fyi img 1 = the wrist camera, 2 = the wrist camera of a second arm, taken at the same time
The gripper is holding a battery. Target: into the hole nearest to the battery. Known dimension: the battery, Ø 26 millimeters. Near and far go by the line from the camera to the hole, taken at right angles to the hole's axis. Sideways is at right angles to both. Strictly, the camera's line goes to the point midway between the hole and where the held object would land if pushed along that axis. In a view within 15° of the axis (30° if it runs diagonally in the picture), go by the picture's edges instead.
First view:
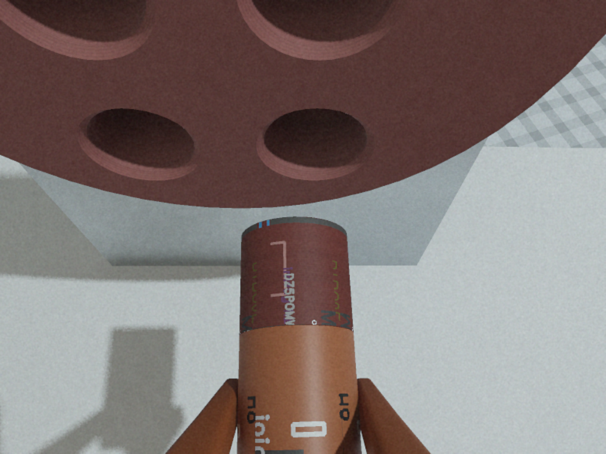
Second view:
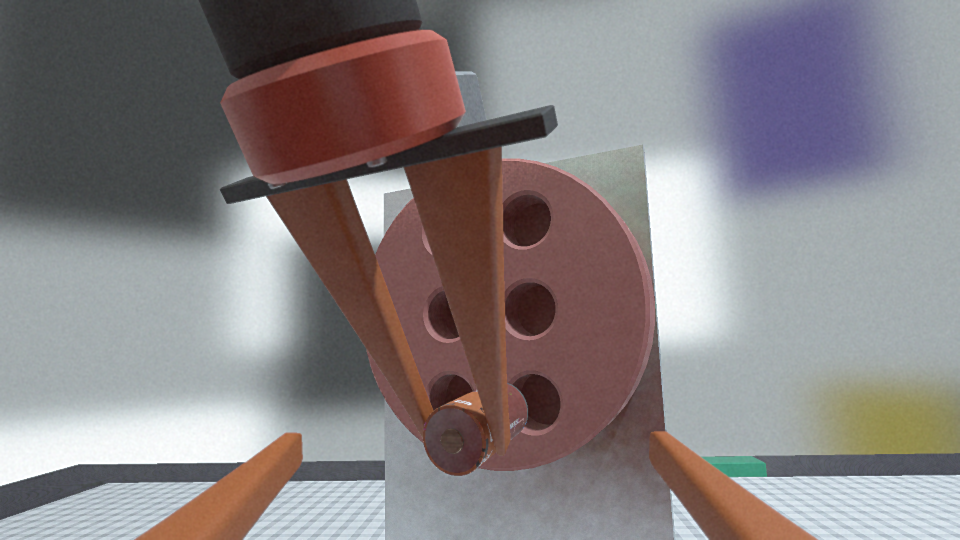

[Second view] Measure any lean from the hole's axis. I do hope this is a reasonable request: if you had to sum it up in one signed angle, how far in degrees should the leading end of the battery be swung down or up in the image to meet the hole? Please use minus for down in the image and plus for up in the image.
-5°
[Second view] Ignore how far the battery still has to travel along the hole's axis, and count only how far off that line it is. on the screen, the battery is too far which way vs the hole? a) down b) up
b
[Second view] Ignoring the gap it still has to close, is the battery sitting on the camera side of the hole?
No
